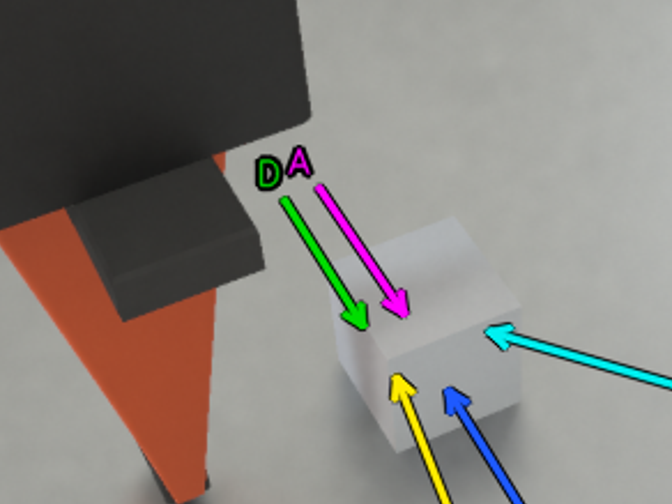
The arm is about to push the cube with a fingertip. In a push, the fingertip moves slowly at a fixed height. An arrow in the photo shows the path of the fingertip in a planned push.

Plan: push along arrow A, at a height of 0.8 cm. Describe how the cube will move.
It slides along with almost no turn.
